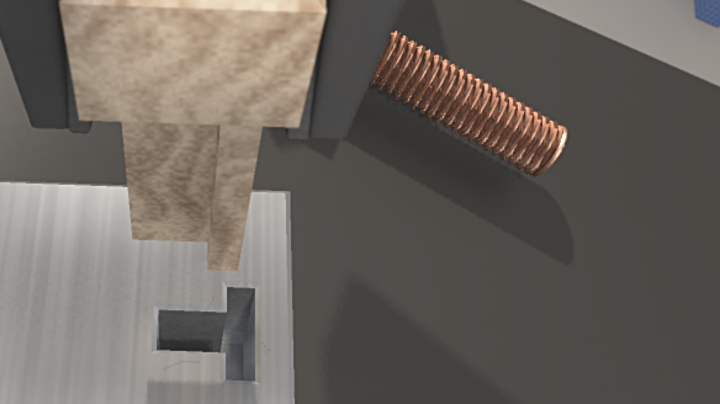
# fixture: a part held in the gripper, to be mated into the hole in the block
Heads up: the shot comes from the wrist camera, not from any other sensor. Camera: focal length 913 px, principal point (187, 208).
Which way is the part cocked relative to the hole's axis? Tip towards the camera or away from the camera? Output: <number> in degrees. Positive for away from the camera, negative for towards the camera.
1
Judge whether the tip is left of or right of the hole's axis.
Left
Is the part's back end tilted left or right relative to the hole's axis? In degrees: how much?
0°
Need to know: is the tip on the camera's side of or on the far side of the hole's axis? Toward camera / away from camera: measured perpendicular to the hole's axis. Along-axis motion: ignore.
Far side
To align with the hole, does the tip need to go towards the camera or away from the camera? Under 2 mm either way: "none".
Towards
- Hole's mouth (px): (206, 330)
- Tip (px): (185, 221)
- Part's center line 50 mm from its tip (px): (192, 15)
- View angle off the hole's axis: 20°
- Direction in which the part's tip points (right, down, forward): [-0.02, 0.44, 0.90]
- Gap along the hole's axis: 18.0 mm
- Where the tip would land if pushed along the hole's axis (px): (184, 268)
